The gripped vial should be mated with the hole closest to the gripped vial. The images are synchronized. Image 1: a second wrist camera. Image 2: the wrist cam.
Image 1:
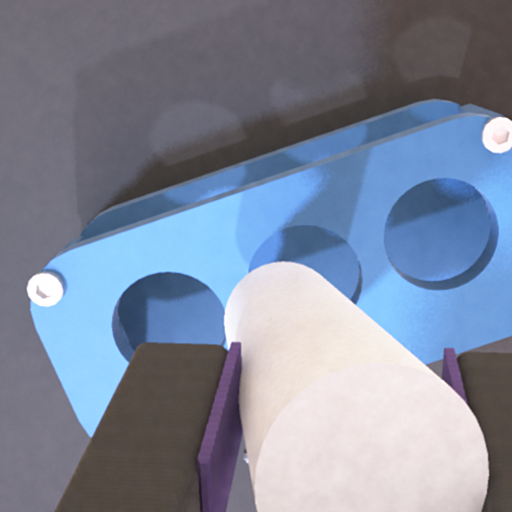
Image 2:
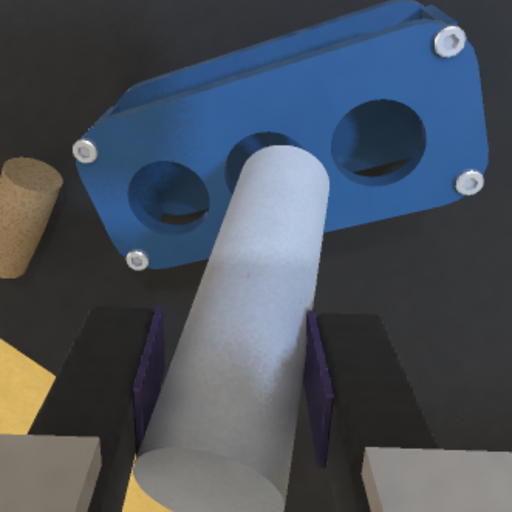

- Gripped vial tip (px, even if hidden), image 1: (282, 318)
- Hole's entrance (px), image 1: (305, 281)
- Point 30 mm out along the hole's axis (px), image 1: (310, 337)
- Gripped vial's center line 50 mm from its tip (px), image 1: (326, 395)
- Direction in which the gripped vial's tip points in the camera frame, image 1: [-0.16, -0.09, 0.98]
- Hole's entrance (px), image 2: (267, 173)
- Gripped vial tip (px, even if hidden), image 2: (284, 181)
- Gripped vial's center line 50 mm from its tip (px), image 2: (244, 342)
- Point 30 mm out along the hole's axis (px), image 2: (260, 230)
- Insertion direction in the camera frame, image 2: [0.12, -0.50, 0.86]
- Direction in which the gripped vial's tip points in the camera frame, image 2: [0.22, -0.63, 0.75]
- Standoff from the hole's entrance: 11.8 mm
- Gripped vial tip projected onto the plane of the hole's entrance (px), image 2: (285, 162)
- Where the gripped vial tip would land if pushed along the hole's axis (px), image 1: (282, 297)
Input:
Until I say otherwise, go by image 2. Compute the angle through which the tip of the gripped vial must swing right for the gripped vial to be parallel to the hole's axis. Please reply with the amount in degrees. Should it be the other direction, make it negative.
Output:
-6
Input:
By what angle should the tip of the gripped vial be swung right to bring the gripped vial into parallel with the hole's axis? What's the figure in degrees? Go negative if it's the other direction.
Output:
-6
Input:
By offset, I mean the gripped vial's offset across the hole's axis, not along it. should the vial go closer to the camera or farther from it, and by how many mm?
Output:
farther from the camera, 3.6 mm
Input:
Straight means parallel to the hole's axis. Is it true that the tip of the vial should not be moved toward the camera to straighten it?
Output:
Yes
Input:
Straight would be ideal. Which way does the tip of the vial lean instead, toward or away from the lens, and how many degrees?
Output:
Toward the lens, 10°
